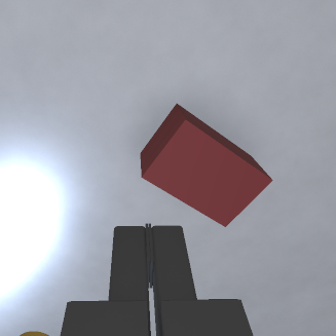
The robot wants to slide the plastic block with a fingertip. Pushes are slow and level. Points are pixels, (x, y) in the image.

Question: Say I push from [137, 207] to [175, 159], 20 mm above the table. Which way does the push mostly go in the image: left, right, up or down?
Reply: up

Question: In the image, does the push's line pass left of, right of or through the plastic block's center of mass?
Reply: Left of it

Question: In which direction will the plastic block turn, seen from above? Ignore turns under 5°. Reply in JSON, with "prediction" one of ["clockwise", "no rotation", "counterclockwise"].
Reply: {"prediction": "clockwise"}
